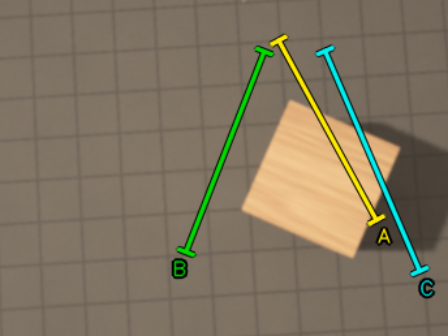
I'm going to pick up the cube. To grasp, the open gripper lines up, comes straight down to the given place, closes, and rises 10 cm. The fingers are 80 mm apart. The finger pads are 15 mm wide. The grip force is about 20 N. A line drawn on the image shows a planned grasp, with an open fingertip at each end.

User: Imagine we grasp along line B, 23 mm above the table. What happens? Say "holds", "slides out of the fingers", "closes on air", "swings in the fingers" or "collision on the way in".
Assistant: closes on air
